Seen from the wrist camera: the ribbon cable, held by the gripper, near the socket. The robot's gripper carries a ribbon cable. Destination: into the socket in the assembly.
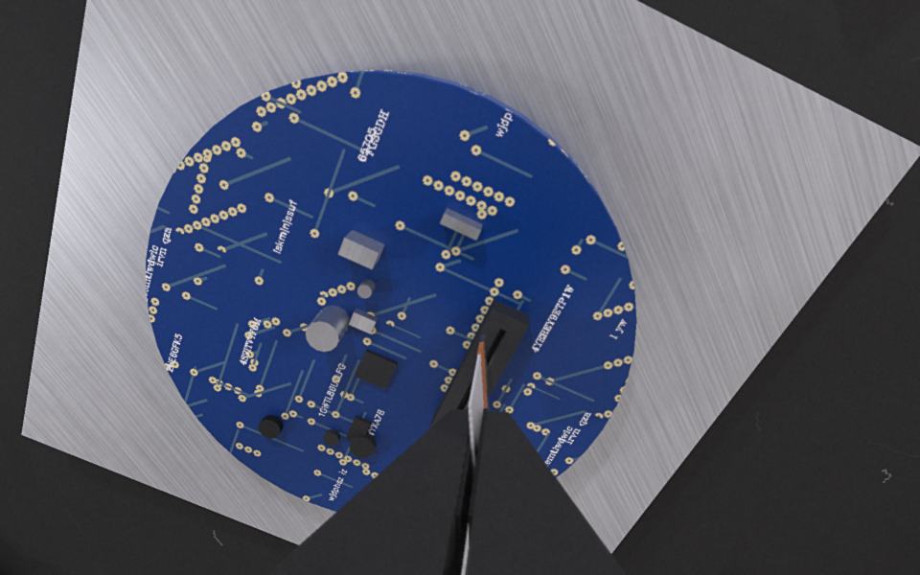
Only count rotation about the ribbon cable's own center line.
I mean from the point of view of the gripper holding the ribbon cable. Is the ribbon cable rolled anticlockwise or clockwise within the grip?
Anticlockwise
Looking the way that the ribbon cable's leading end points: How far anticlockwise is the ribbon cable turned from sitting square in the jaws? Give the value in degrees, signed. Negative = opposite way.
3
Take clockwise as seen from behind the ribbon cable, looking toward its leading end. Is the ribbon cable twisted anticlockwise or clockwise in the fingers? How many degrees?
3° anticlockwise
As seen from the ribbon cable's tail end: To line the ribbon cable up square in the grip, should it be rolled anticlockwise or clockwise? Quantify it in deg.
3° clockwise
